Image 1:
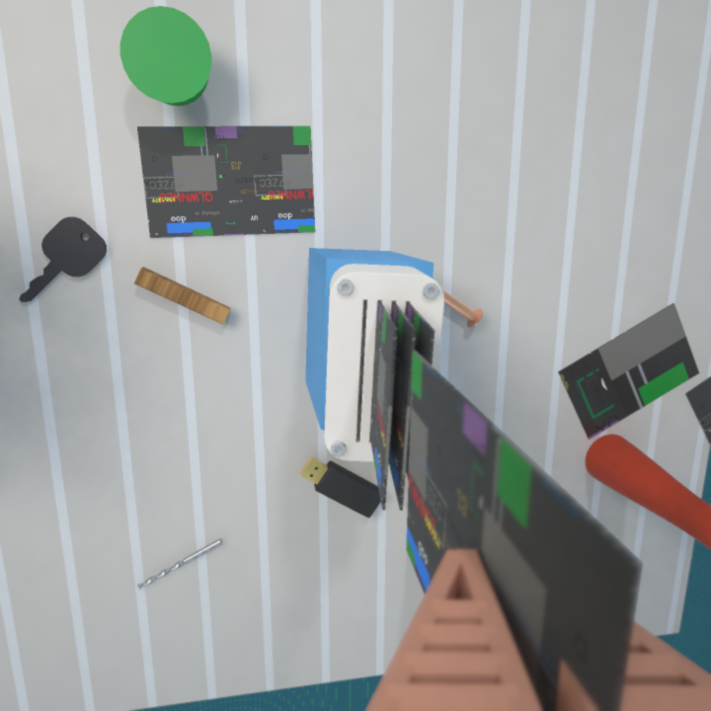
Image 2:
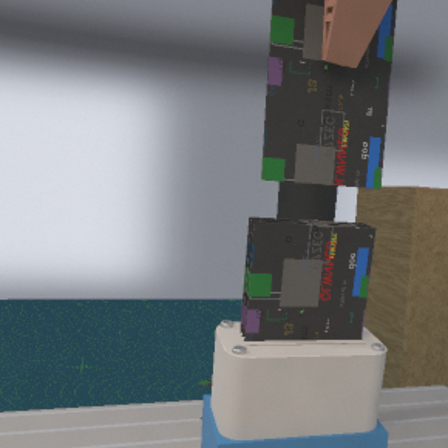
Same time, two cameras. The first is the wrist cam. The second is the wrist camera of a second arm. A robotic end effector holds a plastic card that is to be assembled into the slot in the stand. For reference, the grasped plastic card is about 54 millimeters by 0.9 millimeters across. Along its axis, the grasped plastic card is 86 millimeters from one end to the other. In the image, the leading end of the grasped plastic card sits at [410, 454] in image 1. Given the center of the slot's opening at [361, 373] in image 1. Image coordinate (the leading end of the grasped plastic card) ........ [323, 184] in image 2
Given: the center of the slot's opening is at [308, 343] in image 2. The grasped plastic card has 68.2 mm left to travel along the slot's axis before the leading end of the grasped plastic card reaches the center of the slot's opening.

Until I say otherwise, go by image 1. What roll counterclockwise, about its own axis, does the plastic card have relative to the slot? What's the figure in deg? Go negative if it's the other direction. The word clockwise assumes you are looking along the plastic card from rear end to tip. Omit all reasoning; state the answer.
2.4
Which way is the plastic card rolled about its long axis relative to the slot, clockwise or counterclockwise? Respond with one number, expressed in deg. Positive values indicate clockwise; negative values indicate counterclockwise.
-2.4
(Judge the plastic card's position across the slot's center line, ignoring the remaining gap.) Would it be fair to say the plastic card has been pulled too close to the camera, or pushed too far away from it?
pushed
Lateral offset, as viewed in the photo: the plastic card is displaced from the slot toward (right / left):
Right
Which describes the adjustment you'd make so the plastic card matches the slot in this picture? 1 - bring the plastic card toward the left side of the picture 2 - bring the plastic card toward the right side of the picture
1
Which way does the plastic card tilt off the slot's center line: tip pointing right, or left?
Left
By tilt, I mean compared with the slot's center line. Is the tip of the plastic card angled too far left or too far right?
Too far left
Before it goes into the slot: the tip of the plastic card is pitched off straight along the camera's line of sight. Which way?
Toward the lens
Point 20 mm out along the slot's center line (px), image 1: [364, 389]
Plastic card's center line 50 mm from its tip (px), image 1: [482, 577]
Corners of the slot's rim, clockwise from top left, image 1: [363, 302], [367, 302], [360, 440], [356, 440]
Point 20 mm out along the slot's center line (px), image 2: [312, 299]
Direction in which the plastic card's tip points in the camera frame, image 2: [-0.08, 0.99, 0.14]
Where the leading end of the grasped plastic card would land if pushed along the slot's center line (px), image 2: [306, 336]
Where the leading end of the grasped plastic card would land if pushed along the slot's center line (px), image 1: [385, 379]
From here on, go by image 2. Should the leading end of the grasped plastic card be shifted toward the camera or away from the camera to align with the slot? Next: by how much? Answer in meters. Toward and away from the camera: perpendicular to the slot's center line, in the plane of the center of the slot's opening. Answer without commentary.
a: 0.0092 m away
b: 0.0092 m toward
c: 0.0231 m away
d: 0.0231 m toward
b
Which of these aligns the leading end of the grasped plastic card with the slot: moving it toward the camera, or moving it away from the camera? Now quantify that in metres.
Toward, 0.0092 m
